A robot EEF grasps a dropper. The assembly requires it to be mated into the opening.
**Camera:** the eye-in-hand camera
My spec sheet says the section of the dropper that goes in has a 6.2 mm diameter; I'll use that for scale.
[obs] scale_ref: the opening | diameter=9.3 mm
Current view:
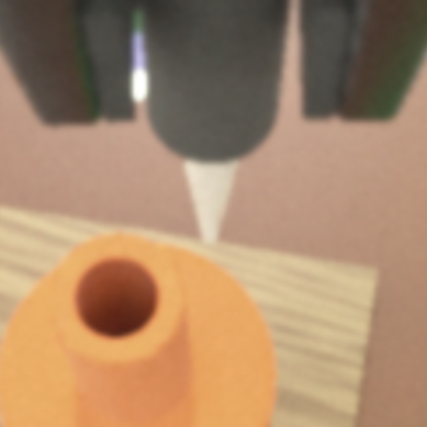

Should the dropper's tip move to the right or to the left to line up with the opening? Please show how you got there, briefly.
Tip at (209, 237), opening at (116, 297)
Gap along the axis ≈ 16.4 mm
Pushed straight in, it lands at (211, 283)
Its miss has a component of 95.8 px to the right
Scale that way ≈ 9.27 px/mm
Offset = 95.8 / 9.27 = 10.3 mm
So: left
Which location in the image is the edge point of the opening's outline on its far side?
(111, 257)
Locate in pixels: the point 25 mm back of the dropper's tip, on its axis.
(211, 144)
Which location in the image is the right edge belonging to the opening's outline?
(159, 291)
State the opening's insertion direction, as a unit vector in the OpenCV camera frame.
[-0.02, 0.34, 0.94]
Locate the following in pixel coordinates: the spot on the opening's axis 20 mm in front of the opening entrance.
(102, 242)
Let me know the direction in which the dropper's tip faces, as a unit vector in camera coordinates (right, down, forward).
[-0.03, 0.35, 0.94]
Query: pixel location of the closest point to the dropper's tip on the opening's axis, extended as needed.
(105, 253)
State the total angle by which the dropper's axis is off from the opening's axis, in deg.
1
